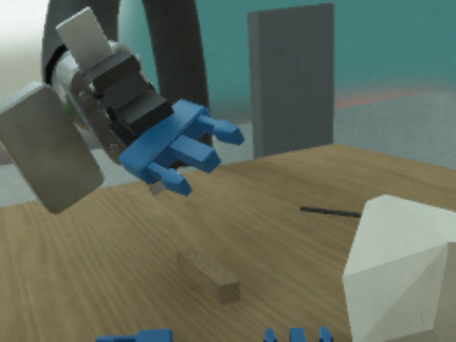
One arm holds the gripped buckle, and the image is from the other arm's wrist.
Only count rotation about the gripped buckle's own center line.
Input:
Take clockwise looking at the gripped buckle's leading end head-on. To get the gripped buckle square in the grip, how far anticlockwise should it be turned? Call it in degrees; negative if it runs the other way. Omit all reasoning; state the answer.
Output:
-8
